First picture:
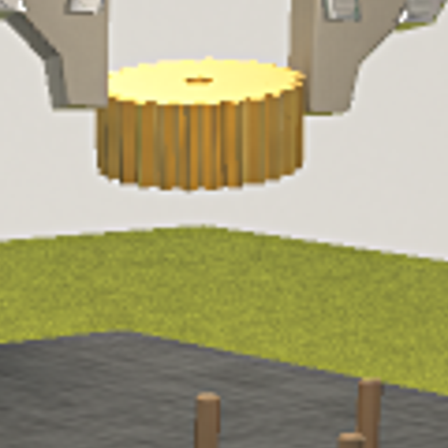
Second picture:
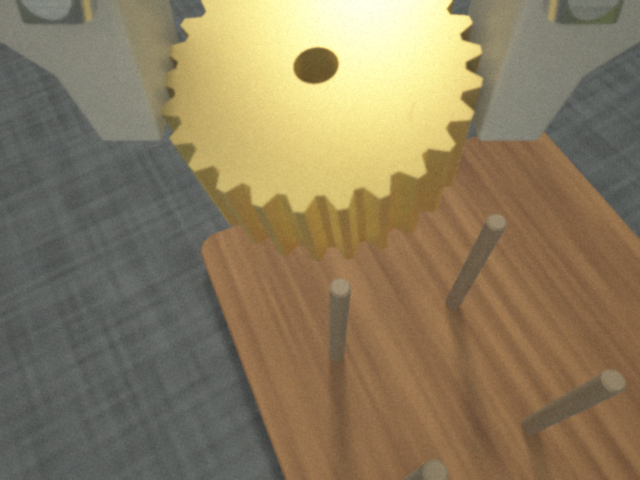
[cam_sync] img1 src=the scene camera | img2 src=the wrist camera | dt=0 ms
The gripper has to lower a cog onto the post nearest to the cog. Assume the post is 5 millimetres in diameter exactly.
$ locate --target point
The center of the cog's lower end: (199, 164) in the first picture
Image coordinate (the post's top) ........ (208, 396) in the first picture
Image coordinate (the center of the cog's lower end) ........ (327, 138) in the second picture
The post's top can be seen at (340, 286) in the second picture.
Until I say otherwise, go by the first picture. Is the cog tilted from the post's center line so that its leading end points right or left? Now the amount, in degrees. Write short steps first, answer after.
Leading end at (199, 164)
10 mm back along its center line: (199, 115)
If it were straight, that would be at (202, 114)
The difference has a component of 2.8 px left
At about 5.07 px/mm, that's 2.8 / 5.07 = 0.6 mm
Its rear end leans asin(0.6 / 10) = 3° that way, so its leading end points right
Answer: 3° right

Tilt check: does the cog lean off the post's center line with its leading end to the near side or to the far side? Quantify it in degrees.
10° to the far side

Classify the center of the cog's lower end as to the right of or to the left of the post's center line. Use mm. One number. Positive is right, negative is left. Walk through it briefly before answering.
Leading end at (199, 164), post at (208, 396)
Gap along the axis ≈ 46.1 mm
Pushed straight on, it lands at (189, 391)
Its miss has a component of 19.5 px left
Scale that way ≈ 4.95 px/mm
Offset = 19.5 / 4.95 = 3.9 mm
Answer: -3.9
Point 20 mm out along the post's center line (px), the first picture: (213, 297)
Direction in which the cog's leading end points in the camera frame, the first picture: [0.05, 0.93, 0.38]
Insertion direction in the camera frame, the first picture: [-0.02, 0.97, 0.22]
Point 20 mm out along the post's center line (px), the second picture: (342, 244)
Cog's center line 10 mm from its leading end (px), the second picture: (321, 98)
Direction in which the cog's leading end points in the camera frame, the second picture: [0.10, 0.37, 0.93]
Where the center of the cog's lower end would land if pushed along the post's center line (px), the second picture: (327, 269)
